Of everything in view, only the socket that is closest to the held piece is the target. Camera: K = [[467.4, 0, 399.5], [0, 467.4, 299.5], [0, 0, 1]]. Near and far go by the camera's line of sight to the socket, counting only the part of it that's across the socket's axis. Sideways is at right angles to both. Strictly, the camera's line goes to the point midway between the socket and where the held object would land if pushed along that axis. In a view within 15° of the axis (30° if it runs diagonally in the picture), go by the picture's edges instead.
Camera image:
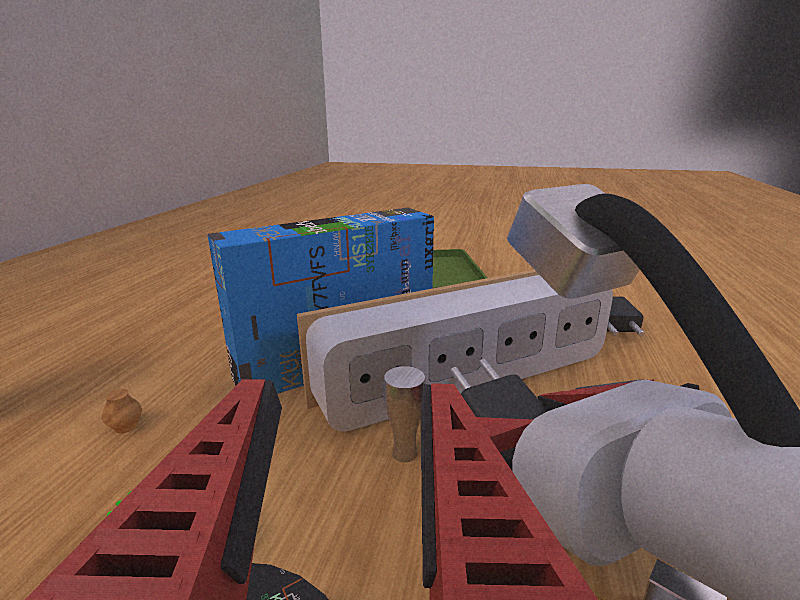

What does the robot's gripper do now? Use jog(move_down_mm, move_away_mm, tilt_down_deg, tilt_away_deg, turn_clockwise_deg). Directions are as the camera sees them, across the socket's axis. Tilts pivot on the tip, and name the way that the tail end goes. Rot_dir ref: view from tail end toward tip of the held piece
jog(-0.1, 0.4, -11, -13, 0)
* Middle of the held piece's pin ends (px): (467, 364)
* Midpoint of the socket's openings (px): (456, 355)
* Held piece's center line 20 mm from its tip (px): (487, 391)
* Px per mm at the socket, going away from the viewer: 1.3
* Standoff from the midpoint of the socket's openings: 0.012 m
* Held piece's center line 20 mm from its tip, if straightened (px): (489, 382)
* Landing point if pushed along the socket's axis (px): (455, 355)
